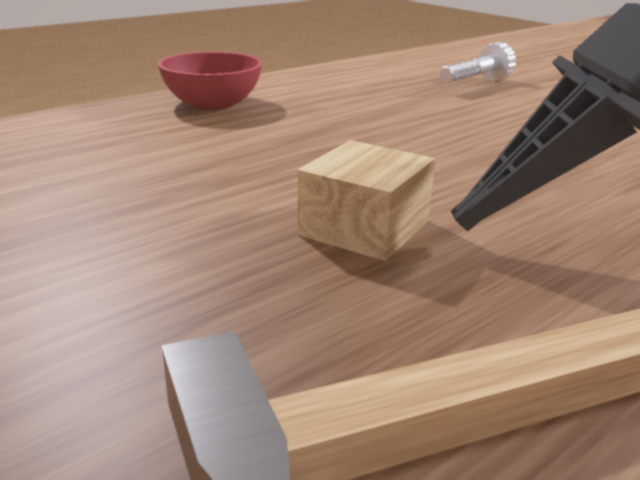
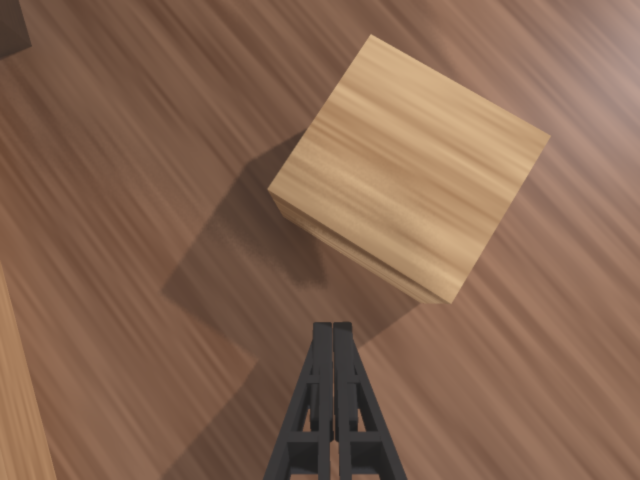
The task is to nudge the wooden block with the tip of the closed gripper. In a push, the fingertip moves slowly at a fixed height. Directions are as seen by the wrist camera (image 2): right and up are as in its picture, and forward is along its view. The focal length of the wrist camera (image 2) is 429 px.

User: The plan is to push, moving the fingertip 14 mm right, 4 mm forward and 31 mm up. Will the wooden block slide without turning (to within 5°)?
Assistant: Yes

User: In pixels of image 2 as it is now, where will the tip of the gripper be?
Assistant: [375, 234]

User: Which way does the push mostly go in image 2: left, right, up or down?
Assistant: up

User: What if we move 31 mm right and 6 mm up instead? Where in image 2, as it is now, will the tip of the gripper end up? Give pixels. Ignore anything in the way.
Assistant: [430, 315]
